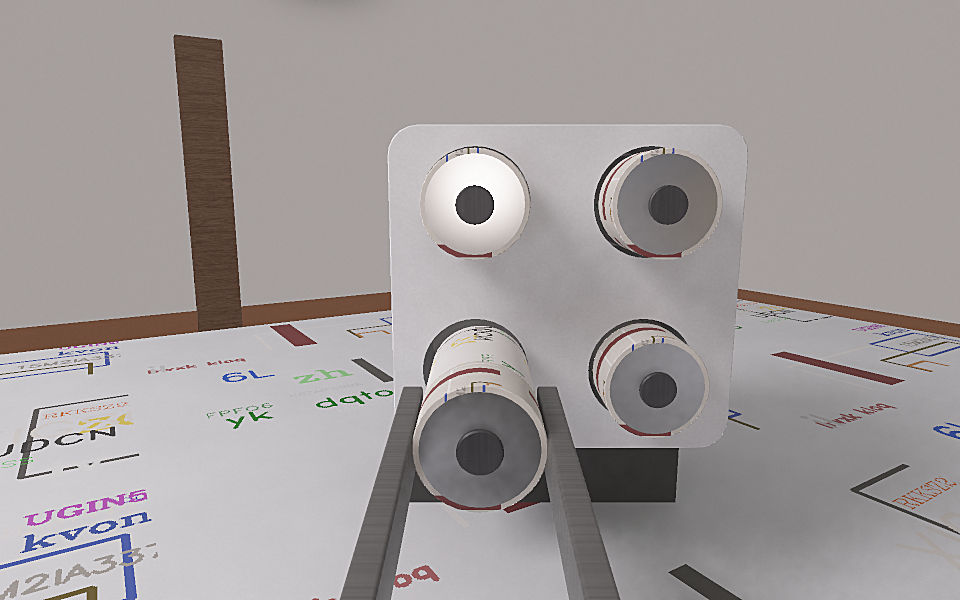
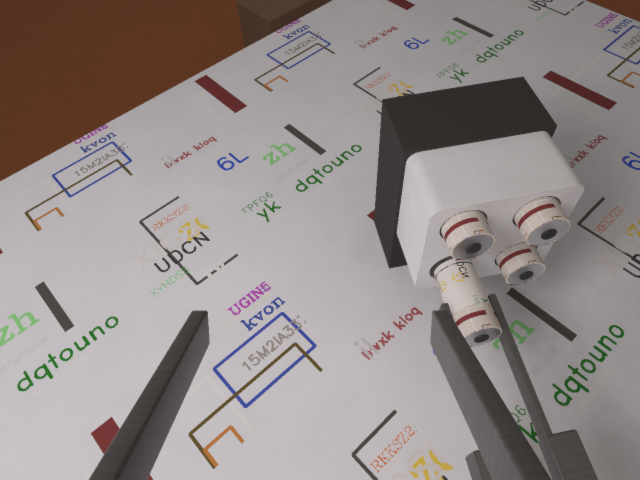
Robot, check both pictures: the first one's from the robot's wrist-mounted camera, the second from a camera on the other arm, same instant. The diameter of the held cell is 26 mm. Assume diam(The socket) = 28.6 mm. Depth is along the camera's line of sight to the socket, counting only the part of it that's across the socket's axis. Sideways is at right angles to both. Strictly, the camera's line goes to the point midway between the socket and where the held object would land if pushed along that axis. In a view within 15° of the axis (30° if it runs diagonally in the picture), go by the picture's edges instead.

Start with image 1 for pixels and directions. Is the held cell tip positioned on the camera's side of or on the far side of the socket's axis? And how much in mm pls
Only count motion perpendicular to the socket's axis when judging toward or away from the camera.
Far side, 0.2 mm

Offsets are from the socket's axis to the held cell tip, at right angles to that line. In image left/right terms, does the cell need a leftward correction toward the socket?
Yes

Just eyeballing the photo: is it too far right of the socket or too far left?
It's too far right.

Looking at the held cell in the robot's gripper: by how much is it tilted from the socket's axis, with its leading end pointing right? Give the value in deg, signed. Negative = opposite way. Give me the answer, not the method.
0

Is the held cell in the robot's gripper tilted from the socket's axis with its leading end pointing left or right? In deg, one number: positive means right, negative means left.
0

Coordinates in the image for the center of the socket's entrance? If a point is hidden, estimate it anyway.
[475, 370]

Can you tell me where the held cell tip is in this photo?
[480, 372]

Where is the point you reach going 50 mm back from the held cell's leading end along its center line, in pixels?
[479, 450]

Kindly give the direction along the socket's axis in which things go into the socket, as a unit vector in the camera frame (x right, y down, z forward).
[0.00, -0.18, 0.98]

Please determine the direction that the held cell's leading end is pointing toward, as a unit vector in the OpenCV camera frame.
[0.00, -0.18, 0.98]

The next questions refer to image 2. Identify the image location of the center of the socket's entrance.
[450, 267]

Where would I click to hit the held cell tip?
[452, 268]

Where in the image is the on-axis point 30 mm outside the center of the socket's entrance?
[466, 306]

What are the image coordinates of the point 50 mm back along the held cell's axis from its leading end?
[481, 337]

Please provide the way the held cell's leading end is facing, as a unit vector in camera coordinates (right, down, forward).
[-0.19, -0.79, 0.58]

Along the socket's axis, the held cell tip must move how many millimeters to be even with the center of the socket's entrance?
1.2 mm

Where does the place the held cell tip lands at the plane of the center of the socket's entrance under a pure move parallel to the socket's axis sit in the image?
[452, 266]

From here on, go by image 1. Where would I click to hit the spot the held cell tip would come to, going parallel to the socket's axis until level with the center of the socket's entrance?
[480, 371]
